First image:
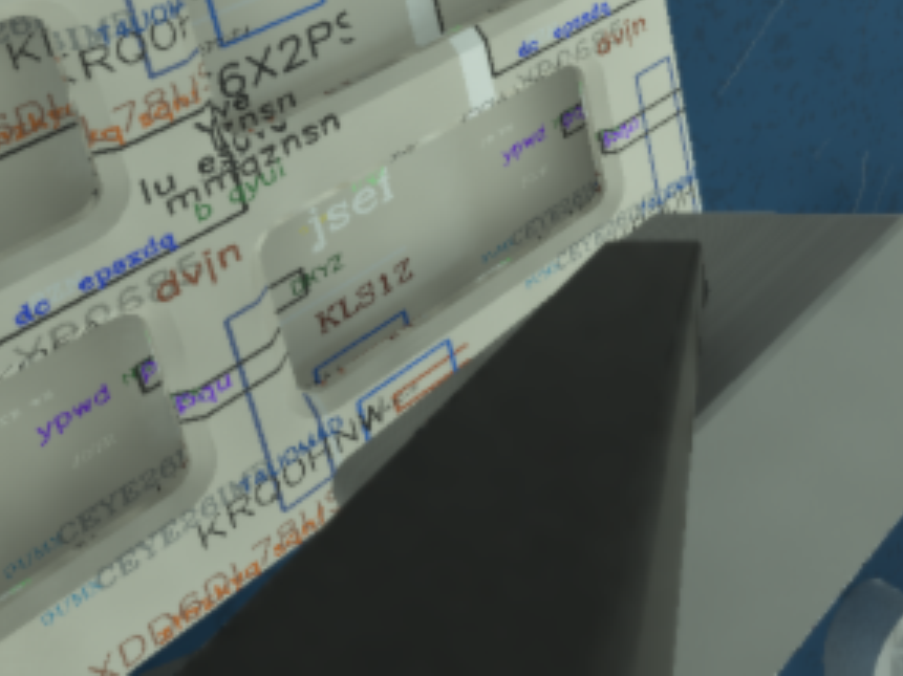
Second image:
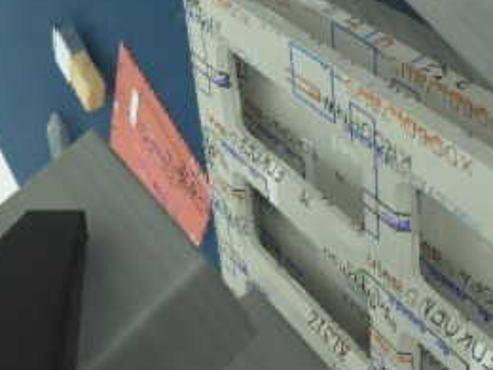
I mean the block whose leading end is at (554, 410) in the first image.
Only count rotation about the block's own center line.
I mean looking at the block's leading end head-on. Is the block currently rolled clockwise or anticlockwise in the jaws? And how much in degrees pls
clockwise, 3°
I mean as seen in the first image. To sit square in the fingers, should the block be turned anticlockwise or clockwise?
clockwise
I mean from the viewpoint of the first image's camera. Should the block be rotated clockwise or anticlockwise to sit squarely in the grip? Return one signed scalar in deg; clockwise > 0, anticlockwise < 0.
3
